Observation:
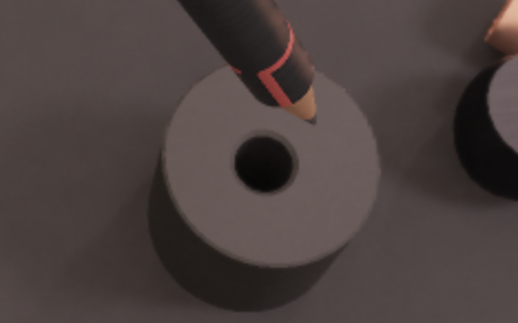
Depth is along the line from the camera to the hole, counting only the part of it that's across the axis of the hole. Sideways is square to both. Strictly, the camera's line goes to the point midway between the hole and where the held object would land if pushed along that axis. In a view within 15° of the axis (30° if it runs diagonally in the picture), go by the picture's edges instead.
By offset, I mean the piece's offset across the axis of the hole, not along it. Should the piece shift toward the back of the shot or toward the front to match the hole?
Toward the back
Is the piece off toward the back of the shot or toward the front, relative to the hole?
Toward the front
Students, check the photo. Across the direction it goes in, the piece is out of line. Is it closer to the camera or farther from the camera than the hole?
Closer
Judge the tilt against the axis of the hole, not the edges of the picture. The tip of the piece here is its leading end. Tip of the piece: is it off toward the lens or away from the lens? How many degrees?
Away from the lens, 12°
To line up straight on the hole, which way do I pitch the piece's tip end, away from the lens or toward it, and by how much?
Toward the lens, 12°
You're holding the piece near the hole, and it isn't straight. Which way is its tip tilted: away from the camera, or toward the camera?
away
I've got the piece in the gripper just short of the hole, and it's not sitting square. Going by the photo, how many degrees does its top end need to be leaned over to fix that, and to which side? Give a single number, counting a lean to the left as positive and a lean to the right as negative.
-20°
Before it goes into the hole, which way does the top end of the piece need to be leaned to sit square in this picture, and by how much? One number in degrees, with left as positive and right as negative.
-20°
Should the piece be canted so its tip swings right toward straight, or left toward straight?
Left
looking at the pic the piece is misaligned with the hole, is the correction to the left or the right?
to the left
